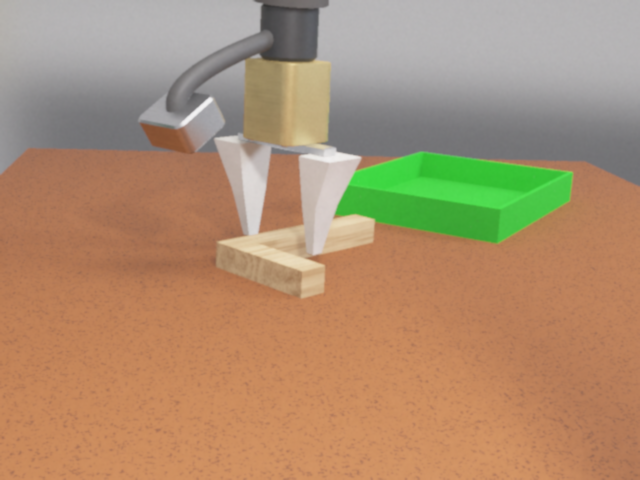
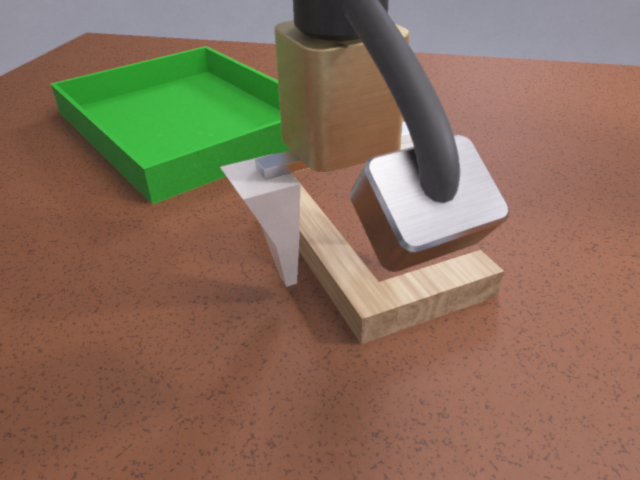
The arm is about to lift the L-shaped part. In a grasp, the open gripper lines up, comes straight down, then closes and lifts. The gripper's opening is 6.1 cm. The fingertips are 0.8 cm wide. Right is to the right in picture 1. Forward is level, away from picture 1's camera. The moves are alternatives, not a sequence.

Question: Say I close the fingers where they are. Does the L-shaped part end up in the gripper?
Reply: Yes.

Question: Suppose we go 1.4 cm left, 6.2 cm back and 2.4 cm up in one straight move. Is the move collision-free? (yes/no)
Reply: yes

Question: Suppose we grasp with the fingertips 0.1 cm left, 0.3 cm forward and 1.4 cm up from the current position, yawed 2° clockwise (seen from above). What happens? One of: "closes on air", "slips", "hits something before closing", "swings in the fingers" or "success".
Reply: closes on air

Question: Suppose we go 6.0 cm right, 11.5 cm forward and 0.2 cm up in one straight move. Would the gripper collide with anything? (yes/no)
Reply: yes

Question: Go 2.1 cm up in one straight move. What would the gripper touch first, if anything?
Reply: Nothing

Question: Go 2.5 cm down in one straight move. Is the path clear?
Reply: No.

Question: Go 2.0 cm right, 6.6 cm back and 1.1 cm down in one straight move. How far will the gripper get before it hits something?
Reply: About 2.1 cm

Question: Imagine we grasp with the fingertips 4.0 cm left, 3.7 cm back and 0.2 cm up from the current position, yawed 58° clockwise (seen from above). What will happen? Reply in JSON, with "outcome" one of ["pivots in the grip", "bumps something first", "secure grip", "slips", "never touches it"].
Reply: {"outcome": "slips"}

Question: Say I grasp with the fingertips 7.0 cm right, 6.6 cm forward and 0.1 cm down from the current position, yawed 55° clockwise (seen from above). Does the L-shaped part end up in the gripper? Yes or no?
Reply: No

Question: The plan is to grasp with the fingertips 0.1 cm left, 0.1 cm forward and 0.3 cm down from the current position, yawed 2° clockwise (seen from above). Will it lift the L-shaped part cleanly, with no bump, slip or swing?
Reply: Yes.

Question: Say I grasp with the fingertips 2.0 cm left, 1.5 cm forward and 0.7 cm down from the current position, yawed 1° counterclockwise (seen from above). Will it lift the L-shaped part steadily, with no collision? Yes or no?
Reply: No

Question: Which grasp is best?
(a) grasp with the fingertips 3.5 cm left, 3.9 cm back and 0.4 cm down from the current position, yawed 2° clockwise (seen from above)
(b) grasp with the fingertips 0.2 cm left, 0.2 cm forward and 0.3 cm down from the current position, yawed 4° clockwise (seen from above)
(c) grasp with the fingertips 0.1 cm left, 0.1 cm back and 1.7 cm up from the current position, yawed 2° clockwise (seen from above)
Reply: (b)

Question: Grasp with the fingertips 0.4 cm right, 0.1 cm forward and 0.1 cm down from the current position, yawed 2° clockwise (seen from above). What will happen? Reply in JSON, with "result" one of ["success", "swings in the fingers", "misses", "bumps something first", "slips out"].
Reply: {"result": "success"}
